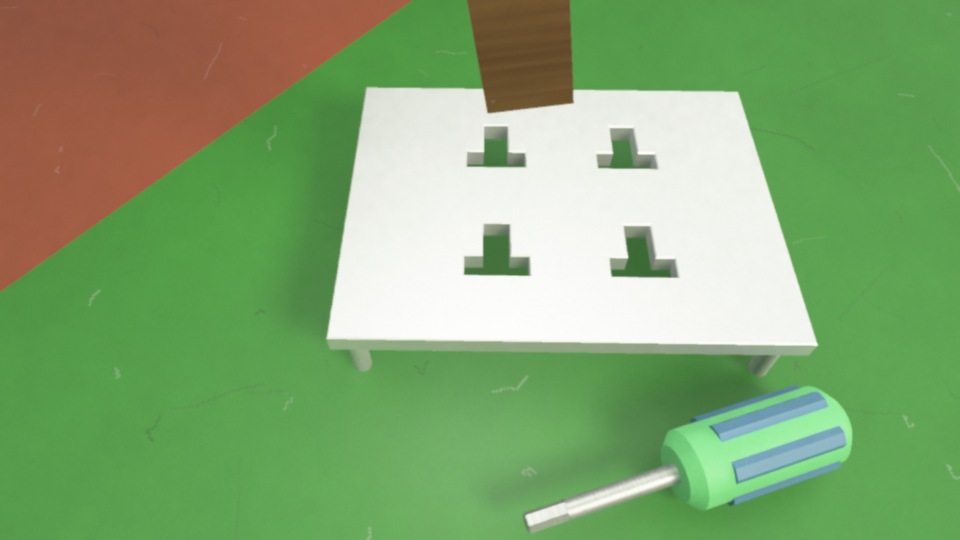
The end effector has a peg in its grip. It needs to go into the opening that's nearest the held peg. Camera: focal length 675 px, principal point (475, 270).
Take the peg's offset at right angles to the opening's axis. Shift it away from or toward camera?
Away

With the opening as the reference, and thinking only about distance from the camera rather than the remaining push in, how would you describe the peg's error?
Closer to the camera than the target

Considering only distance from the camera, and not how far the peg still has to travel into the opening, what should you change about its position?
Move it farther from the camera

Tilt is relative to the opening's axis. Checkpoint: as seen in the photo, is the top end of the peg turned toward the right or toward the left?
left

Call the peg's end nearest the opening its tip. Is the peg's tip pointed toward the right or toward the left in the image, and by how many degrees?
Toward the right, 9°

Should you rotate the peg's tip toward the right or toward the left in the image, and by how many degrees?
Toward the left, 9°

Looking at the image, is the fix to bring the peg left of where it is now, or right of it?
The fix is to bring it left.
